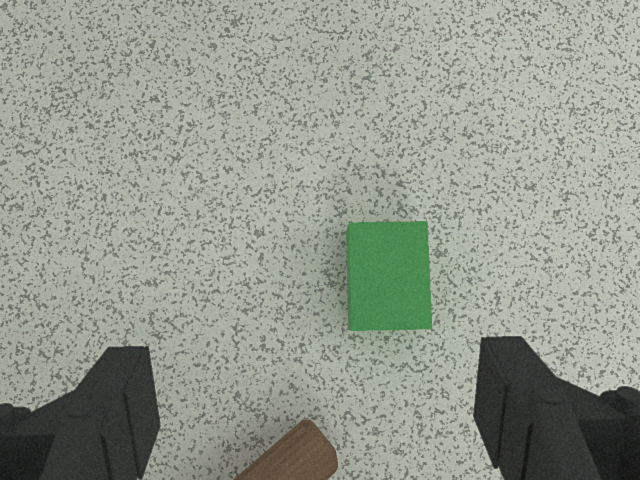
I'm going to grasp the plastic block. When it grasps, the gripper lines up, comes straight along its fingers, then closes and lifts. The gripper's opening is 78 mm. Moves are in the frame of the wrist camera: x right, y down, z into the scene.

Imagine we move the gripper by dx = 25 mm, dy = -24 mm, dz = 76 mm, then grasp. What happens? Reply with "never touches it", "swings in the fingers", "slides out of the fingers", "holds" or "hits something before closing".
holds
